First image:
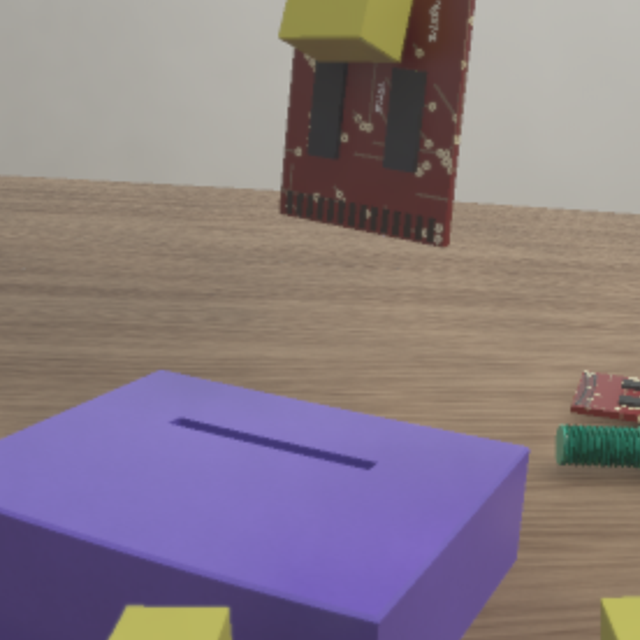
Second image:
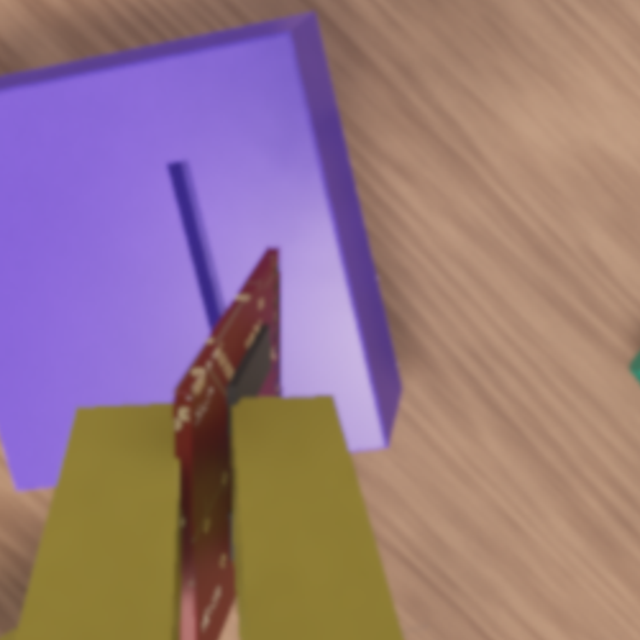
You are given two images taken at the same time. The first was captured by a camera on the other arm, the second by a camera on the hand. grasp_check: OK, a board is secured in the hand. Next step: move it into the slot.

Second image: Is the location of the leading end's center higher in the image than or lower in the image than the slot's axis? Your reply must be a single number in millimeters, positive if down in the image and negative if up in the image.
0.3

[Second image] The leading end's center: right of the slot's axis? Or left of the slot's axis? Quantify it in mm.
Right, 17.9 mm

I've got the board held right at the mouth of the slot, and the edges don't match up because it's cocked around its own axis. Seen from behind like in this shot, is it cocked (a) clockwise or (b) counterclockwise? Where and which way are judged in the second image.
a

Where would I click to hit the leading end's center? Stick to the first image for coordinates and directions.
(360, 230)

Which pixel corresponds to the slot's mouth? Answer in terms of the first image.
(269, 442)

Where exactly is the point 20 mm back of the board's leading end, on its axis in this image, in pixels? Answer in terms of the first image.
(373, 95)

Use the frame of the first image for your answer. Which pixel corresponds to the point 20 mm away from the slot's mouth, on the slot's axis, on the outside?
(278, 306)

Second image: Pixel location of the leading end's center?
(275, 364)

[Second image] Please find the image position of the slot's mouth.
(203, 263)

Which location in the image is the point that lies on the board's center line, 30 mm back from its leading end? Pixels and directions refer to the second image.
(205, 506)

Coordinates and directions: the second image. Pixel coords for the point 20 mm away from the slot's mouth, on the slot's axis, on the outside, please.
(159, 319)

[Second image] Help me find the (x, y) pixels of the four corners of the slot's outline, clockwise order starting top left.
(165, 163), (188, 159), (240, 361), (218, 364)

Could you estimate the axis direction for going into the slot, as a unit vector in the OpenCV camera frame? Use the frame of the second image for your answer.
[0.18, -0.21, 0.96]

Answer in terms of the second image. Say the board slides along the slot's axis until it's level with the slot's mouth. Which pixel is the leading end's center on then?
(321, 273)

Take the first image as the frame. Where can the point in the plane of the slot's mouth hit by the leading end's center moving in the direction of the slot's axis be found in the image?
(344, 416)
